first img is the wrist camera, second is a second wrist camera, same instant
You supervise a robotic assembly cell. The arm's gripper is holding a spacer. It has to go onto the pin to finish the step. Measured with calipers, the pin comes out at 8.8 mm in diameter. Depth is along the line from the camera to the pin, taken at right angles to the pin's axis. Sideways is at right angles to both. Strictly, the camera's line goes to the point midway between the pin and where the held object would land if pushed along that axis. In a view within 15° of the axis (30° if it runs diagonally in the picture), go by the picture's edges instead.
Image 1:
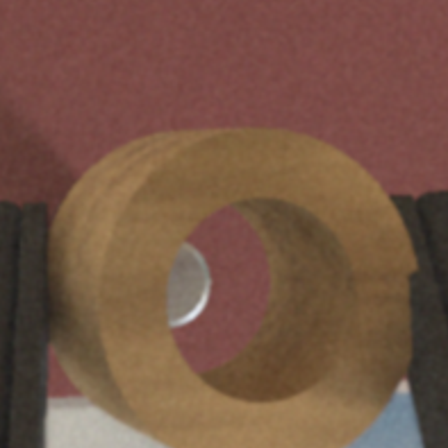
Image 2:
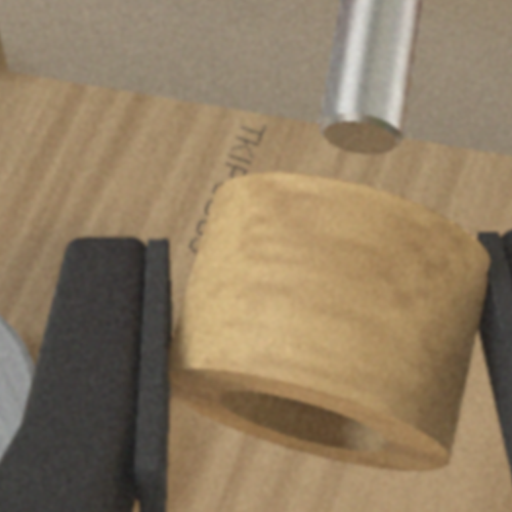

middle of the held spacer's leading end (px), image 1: (186, 282)
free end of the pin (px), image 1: (168, 283)
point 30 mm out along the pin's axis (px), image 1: (253, 334)
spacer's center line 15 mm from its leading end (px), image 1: (243, 295)
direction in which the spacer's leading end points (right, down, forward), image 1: [-0.26, 0.12, 0.96]
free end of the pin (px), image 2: (359, 138)
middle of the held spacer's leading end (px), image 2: (350, 231)
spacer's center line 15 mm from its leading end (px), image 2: (314, 374)
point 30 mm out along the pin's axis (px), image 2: (314, 423)
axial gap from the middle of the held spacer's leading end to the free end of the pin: 10 mm
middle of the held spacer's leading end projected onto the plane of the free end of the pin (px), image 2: (364, 145)
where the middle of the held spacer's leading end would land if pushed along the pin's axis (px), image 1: (162, 268)

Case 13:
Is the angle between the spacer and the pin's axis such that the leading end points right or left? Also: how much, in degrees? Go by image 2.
right, 5 deg

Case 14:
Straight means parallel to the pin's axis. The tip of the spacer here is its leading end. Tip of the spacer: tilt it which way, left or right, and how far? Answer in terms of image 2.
5° to the left

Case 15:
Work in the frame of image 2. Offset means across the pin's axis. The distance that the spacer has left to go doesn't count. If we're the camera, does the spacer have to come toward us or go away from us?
toward us

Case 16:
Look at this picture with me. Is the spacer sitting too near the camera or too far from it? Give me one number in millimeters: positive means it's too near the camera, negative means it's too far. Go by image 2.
-1 mm

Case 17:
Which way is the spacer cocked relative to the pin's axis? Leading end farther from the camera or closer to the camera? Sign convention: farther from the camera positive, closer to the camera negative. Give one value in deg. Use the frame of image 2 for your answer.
-4

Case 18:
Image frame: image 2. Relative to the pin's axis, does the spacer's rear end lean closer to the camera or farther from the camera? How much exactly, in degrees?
farther, 4 deg

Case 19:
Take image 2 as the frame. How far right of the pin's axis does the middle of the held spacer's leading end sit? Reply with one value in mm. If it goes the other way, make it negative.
1

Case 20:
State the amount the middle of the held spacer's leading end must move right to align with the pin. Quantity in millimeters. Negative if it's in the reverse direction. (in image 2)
-1

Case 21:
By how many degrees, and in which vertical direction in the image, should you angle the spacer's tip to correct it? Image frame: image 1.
6° up

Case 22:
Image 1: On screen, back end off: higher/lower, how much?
Higher, 6°

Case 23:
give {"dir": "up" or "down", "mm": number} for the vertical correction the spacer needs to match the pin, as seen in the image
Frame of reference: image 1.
{"dir": "down", "mm": 1}

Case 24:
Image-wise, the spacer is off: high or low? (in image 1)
High
